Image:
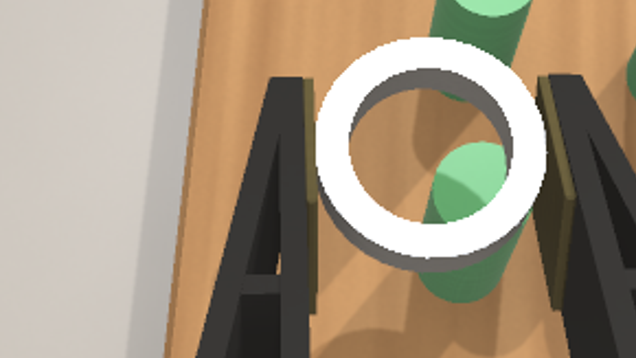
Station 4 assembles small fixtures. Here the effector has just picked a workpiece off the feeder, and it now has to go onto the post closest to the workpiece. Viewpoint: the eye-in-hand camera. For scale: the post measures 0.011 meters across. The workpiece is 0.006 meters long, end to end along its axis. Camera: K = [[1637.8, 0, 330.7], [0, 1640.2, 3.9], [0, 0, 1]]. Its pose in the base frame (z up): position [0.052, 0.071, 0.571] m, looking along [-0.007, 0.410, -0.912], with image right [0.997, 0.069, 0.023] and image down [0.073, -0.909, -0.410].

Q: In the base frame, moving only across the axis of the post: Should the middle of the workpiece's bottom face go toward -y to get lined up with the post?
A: no
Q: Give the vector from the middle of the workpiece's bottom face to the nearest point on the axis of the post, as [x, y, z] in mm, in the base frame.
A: [7.2, 2.6, 0.0]
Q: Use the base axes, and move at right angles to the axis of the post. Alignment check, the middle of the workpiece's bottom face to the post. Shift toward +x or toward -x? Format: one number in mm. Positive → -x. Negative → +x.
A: -7.2
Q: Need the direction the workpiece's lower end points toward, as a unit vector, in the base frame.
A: [0.00, 0.00, -1.00]
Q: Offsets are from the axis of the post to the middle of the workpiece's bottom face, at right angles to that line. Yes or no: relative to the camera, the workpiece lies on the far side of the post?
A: No
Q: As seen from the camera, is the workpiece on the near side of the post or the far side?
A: near
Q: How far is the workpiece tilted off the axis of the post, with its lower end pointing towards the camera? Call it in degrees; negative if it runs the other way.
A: 0
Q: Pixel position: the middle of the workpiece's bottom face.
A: [426, 163]
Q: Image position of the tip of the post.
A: [483, 190]
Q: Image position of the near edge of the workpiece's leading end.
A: [394, 268]
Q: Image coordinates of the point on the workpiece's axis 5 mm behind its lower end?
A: [430, 147]
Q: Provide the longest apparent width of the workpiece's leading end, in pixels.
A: 225 px
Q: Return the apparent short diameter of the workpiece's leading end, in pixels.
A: 211 px
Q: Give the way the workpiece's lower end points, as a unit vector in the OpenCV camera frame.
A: [-0.02, 0.41, 0.91]
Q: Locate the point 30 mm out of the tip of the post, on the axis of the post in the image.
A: [519, 88]
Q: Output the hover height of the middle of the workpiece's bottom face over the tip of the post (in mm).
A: 14.9 mm
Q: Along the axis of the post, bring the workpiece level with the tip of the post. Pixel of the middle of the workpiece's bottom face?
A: [415, 208]
